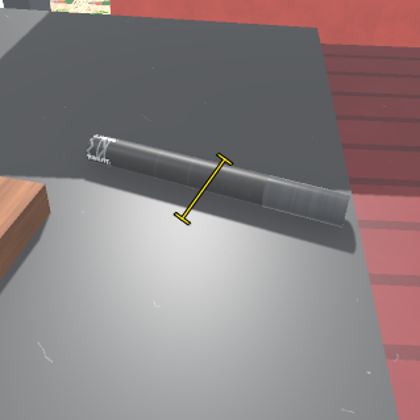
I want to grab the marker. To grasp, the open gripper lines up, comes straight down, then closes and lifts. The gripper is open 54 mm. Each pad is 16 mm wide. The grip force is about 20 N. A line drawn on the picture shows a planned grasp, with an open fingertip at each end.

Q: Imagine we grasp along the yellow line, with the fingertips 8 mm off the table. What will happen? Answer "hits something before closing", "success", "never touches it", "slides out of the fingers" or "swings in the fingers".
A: success
